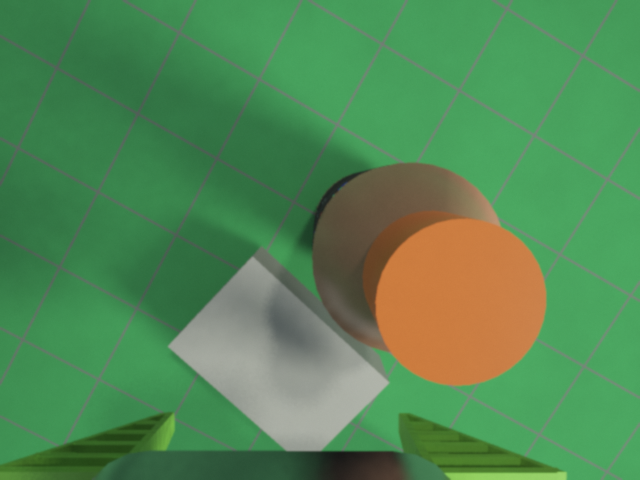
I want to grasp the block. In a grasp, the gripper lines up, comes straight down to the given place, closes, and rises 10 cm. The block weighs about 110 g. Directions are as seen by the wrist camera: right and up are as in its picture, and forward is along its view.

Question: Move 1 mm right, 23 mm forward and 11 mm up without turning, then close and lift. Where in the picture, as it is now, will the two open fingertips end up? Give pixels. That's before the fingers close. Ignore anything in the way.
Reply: (194, 373) and (392, 374)

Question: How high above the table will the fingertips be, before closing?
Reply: 35 mm

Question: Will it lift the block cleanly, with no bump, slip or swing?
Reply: No.

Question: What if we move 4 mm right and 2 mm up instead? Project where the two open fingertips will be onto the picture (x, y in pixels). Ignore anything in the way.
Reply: (184, 415) and (408, 416)
